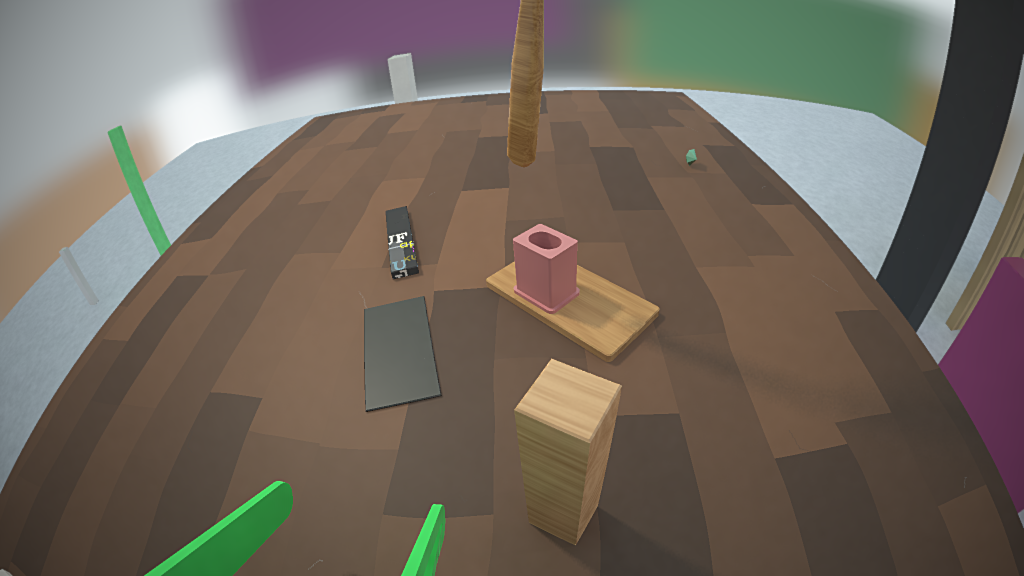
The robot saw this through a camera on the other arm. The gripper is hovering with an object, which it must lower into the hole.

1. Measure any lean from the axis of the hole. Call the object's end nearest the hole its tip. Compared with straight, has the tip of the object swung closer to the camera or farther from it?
farther

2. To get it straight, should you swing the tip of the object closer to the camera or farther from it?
closer

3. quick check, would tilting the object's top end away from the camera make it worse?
no

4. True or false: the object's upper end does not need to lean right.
true

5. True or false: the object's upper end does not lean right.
false

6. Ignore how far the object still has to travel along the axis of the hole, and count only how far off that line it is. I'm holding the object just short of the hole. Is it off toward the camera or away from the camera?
It's off away from the camera.

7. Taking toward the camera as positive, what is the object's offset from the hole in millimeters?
-4 mm

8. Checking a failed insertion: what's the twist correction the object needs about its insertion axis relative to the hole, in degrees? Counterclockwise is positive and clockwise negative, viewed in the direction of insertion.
-7.5°

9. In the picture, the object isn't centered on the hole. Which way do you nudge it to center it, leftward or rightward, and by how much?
Rightward, 11 mm

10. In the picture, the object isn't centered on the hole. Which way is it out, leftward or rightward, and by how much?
Leftward, 11 mm

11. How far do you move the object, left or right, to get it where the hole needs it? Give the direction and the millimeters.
11 mm right
